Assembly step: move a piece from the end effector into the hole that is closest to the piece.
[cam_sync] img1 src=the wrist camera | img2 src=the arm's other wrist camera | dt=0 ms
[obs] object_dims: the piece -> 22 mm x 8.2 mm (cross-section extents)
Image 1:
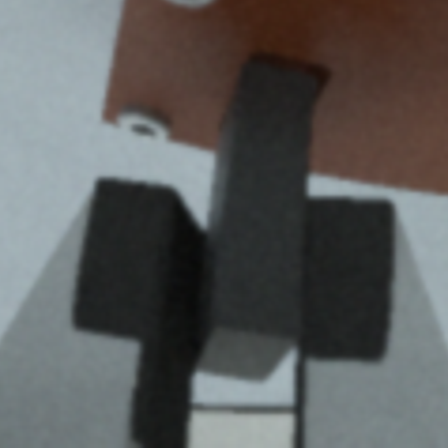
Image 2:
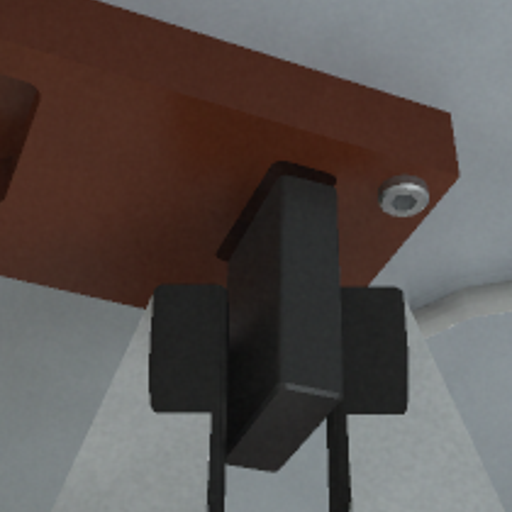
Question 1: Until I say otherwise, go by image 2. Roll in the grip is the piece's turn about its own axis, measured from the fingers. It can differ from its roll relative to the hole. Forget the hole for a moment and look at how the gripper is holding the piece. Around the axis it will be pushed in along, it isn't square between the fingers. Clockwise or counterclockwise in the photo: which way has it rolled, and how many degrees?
clockwise, 20 degrees
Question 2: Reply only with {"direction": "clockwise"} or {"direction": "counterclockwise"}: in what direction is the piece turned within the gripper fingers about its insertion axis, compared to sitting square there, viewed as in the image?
{"direction": "clockwise"}
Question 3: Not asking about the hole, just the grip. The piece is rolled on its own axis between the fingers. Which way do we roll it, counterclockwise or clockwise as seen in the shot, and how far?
Counterclockwise, 20°
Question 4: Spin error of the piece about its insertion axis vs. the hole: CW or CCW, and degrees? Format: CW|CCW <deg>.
CCW 3
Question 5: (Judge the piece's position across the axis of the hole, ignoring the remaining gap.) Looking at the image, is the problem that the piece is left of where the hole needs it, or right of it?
It's right of it.
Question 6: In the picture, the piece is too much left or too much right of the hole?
Too much right
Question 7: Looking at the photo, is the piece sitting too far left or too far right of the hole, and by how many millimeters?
Too far right, 0.8 mm
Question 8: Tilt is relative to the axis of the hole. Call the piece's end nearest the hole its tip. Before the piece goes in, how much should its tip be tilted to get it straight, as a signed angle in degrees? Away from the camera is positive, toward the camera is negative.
+2°
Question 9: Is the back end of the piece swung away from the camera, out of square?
Yes
